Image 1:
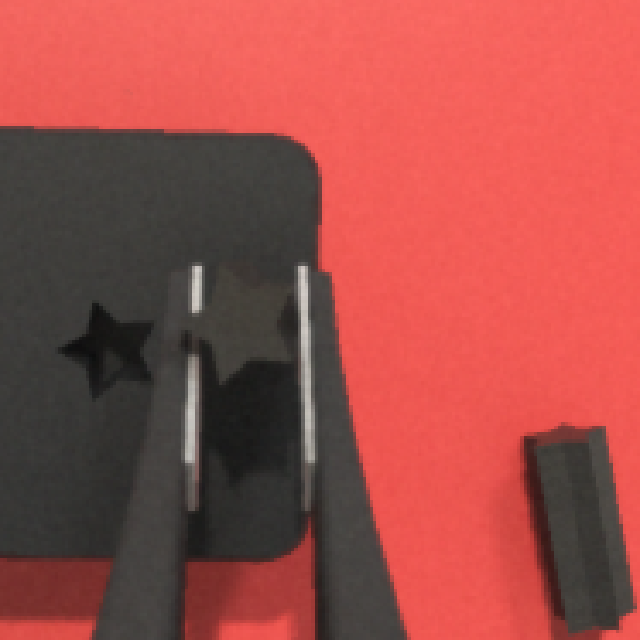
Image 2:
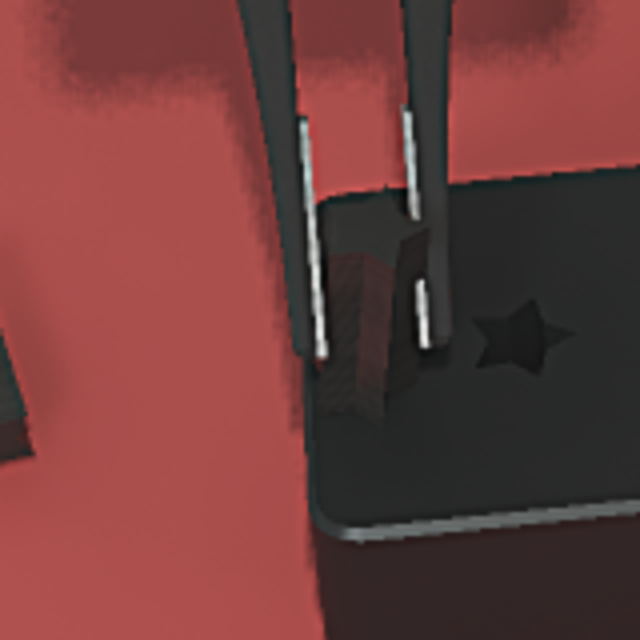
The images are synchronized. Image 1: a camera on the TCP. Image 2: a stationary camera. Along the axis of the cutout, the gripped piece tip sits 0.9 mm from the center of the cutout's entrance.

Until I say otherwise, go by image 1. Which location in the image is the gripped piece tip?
(263, 309)
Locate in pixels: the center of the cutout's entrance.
(110, 351)
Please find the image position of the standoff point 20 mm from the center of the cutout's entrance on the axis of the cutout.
(94, 382)
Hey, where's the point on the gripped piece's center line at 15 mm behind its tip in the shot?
(251, 316)
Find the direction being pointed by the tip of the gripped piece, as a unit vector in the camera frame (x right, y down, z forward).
[0.09, -0.05, 0.99]
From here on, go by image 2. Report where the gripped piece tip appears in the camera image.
(361, 386)
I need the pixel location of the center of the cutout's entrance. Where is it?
(519, 338)
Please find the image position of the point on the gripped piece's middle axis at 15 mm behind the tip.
(367, 301)
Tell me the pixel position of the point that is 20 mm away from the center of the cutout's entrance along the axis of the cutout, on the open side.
(507, 216)
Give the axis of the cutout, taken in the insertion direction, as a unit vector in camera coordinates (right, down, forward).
[-0.02, 0.75, 0.66]
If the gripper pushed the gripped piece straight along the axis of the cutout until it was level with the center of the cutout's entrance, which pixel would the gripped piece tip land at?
(361, 391)
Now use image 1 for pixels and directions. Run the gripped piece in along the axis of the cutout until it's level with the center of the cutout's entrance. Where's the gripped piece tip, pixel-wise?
(262, 308)
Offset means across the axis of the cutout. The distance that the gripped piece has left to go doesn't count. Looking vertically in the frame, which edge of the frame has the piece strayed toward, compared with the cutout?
The top edge
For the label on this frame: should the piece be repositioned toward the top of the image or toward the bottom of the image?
Bottom
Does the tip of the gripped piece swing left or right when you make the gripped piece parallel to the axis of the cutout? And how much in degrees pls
6.9° left
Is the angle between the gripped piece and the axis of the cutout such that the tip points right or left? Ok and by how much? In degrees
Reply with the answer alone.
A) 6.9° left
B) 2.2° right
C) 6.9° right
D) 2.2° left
C
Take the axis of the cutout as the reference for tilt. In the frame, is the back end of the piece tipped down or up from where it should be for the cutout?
up
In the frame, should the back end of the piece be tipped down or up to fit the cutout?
down
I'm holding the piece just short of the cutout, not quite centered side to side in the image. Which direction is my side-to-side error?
Rightward.
